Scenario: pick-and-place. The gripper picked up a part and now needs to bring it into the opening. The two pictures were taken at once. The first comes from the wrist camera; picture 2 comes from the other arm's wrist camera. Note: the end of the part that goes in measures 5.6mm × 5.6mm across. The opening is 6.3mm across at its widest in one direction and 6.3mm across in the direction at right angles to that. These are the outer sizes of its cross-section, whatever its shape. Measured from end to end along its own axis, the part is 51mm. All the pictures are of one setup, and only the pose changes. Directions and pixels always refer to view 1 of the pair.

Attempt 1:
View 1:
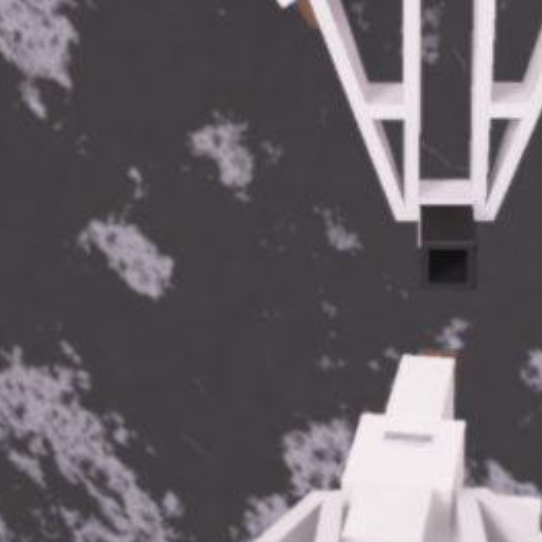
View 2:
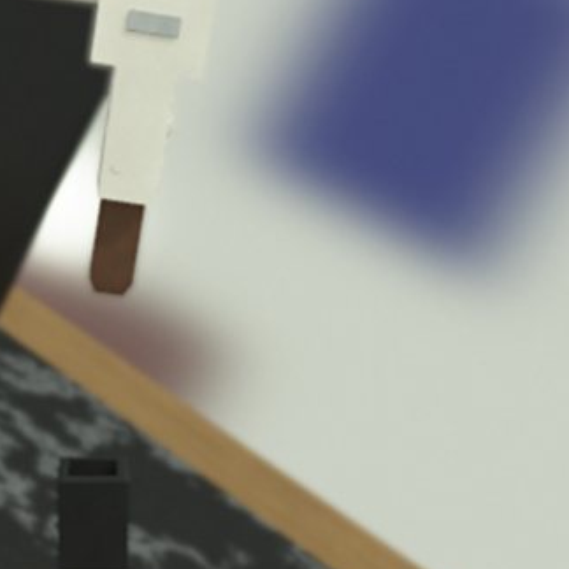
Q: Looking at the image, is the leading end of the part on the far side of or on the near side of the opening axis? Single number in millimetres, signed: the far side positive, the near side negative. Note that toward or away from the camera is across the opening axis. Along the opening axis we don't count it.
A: 2.8
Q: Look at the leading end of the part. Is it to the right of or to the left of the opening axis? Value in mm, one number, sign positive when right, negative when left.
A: -2.1
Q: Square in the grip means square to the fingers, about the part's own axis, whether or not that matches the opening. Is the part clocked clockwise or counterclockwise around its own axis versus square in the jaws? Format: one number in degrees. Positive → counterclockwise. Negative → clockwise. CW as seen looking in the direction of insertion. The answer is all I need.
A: 0
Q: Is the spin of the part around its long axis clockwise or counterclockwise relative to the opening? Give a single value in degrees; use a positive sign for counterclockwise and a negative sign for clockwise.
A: 0
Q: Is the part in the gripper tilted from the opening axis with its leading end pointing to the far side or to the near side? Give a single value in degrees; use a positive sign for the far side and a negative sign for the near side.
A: 4
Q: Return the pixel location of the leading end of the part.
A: (439, 361)
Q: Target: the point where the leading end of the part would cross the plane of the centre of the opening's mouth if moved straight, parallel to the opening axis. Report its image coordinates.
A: (435, 282)

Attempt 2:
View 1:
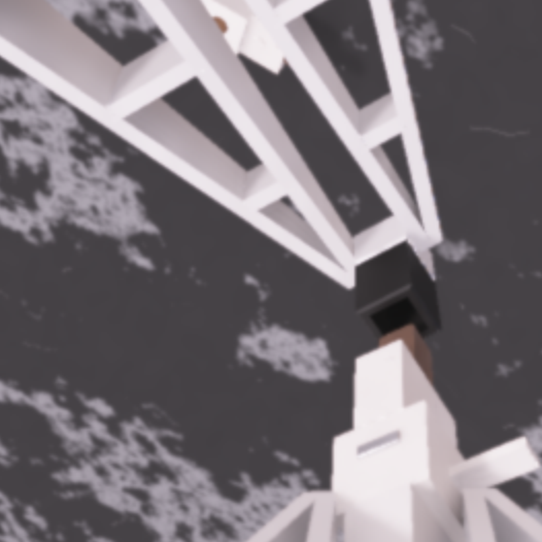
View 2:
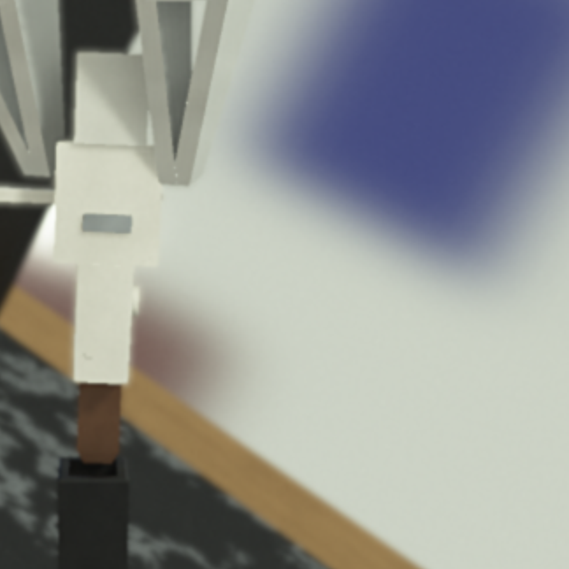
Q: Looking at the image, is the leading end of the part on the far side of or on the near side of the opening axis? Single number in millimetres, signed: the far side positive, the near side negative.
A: 2.7
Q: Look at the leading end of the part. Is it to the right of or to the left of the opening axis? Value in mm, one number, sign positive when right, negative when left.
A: 0.6
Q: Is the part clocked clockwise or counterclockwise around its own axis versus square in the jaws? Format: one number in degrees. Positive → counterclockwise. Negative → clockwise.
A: 27
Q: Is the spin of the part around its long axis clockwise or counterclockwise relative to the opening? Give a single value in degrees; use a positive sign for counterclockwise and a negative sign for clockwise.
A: -1
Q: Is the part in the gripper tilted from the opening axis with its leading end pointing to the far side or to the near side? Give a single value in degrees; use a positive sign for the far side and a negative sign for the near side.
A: -1
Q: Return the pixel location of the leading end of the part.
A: (404, 338)
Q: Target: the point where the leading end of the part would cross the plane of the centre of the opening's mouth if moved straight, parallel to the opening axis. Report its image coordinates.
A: (404, 337)

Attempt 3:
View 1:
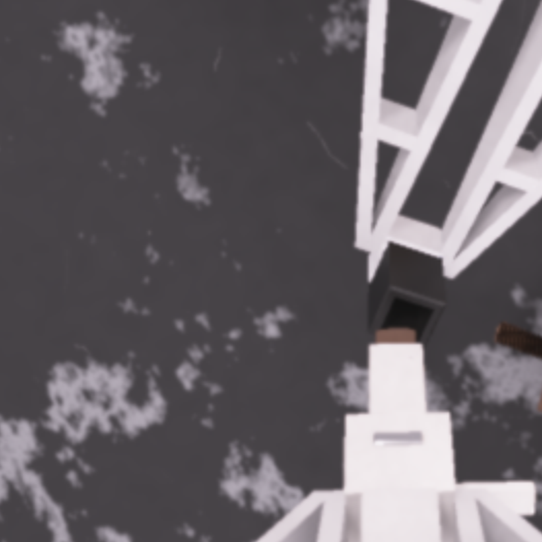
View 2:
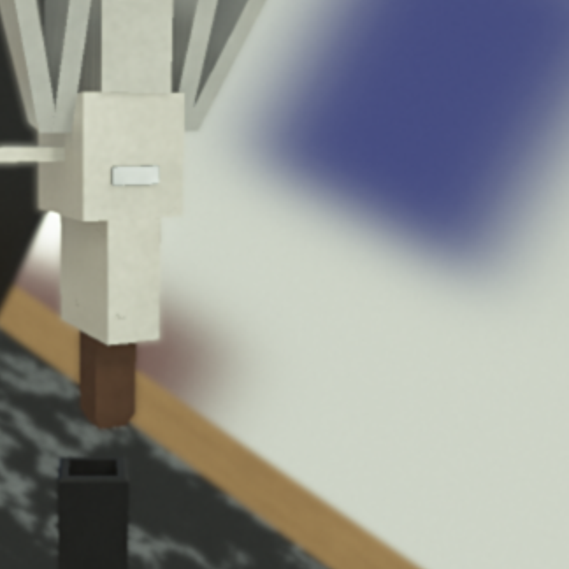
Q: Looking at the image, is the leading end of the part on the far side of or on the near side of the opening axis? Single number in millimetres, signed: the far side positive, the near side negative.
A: -0.6
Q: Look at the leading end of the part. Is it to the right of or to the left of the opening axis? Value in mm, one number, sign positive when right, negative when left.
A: -1.8
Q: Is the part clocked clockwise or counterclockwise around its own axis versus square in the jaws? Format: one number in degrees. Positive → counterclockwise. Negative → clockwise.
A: 0
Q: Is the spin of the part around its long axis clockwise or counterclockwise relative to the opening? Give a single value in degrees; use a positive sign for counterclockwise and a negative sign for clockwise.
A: 22
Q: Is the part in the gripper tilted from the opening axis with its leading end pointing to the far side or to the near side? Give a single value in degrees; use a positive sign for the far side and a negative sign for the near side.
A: 0
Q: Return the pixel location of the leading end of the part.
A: (395, 339)
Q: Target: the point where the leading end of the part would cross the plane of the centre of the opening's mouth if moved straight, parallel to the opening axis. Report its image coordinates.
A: (395, 316)

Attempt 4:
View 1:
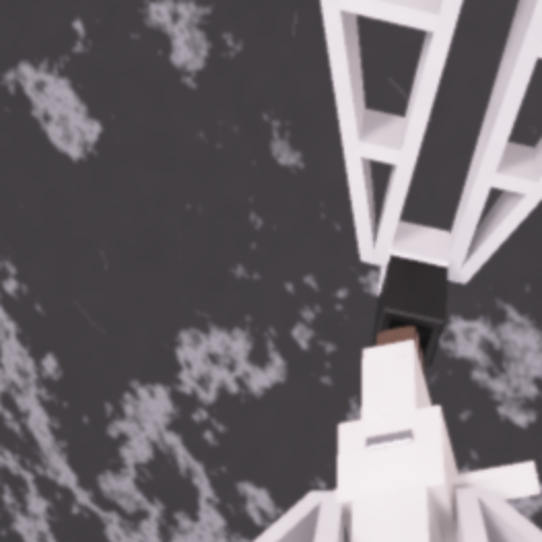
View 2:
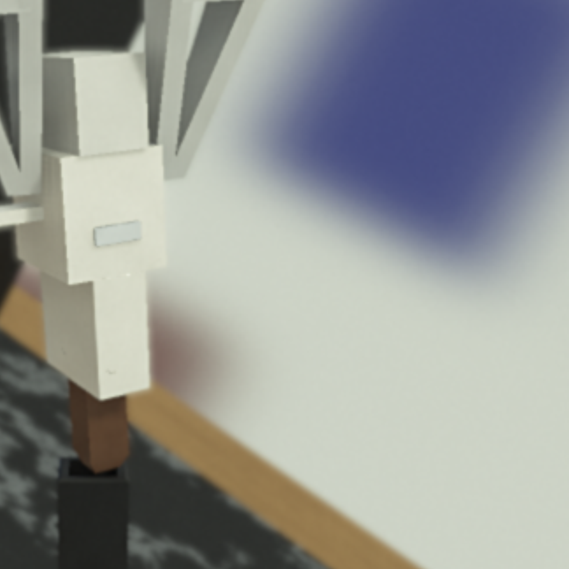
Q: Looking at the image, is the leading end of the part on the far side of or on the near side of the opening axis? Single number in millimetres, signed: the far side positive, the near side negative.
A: -0.4
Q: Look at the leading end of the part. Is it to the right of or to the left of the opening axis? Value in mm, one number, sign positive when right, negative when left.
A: -1.1
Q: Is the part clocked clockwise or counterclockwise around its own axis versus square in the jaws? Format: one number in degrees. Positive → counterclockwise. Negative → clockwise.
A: 12
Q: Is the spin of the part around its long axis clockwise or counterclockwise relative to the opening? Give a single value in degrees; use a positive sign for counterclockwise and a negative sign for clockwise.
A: 26
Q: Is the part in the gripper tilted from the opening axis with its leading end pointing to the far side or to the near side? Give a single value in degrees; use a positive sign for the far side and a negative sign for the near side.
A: 5
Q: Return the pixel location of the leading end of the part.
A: (400, 338)
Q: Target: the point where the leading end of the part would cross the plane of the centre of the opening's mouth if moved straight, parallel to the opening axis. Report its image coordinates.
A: (400, 336)
